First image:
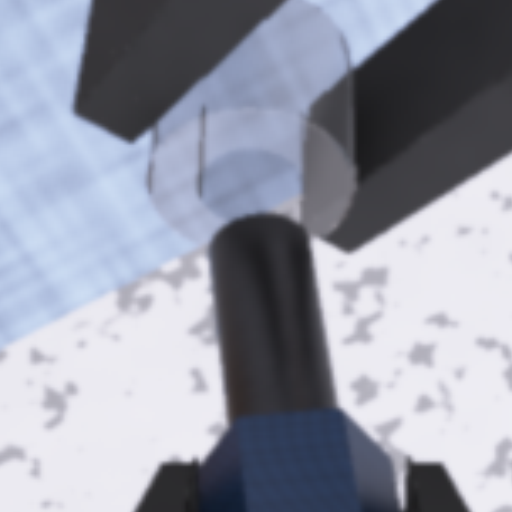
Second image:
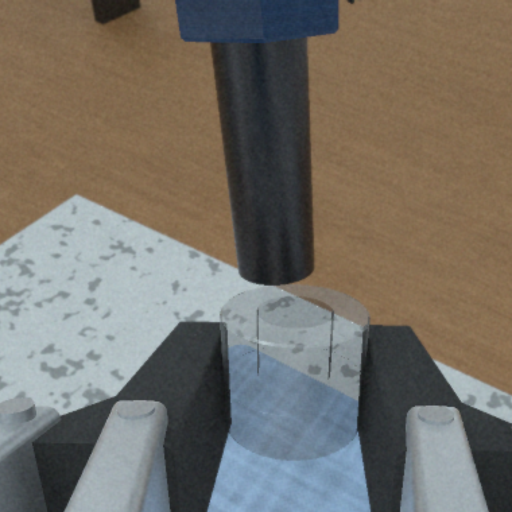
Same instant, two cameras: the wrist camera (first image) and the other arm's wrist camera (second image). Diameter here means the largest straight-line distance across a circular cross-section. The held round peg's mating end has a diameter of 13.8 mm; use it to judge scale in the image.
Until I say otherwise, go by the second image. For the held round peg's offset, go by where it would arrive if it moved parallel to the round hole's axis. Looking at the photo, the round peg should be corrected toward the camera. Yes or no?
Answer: Yes
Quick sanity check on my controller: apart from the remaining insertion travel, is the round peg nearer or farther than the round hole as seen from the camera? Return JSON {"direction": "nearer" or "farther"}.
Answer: {"direction": "farther"}
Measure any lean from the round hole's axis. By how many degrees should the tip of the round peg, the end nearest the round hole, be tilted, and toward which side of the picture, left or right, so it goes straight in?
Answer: 4.2° to the left
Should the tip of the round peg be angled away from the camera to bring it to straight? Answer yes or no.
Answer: no
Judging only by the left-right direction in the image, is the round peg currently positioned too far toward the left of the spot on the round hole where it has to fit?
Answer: Yes
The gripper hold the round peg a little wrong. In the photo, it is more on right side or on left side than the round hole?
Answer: Left side
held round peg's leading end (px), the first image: [259, 250]
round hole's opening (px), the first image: [251, 188]
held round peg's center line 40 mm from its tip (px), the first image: [294, 494]
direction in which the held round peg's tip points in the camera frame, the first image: [-0.11, -0.79, 0.60]
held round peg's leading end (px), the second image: [276, 267]
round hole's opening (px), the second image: [295, 311]
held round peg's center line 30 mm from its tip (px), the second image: [261, 78]
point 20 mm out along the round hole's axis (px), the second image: [298, 198]
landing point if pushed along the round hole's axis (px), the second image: [276, 304]
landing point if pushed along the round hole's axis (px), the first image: [260, 211]
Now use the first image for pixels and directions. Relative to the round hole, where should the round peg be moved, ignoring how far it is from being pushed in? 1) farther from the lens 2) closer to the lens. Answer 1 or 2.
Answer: 2
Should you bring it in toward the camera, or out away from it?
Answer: In toward the camera
